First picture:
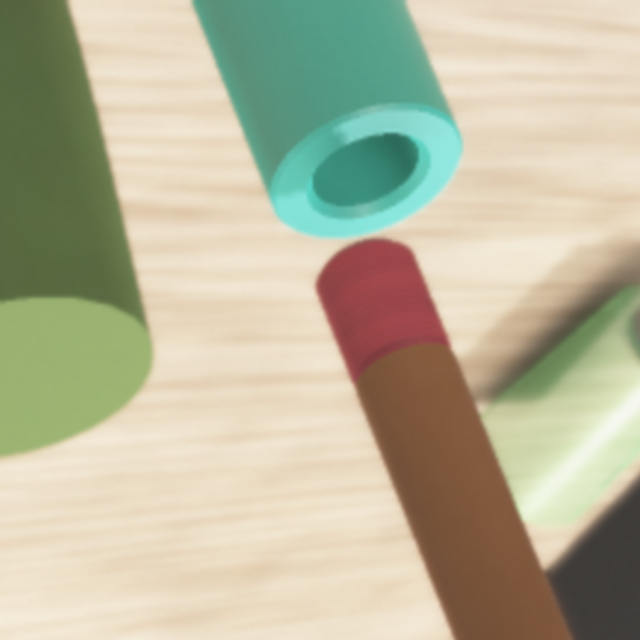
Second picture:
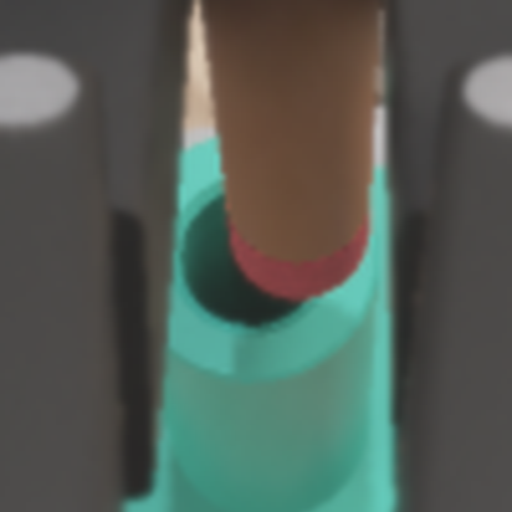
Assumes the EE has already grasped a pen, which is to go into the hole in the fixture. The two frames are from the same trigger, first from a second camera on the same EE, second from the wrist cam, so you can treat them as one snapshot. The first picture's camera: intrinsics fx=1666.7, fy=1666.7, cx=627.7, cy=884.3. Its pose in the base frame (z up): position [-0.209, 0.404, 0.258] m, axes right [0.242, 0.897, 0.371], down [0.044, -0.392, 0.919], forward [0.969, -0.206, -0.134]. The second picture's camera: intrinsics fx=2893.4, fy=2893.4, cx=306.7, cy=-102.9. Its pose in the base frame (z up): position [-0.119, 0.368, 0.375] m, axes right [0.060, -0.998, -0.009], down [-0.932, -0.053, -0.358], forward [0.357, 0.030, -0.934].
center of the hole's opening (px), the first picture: [369, 177]
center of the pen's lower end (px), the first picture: [361, 264]
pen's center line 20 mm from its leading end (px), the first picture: [438, 456]
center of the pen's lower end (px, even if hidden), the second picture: [300, 233]
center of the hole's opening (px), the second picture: [251, 253]
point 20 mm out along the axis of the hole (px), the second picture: [242, 180]
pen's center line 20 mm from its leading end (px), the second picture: [296, 155]
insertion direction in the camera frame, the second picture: [0.01, 0.36, 0.93]
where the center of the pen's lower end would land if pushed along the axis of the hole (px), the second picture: [301, 258]
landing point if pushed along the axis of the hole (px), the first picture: [334, 195]
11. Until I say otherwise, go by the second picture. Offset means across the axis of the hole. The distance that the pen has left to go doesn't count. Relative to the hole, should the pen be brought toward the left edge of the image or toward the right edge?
It should be brought toward the left edge.
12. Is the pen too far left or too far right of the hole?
right
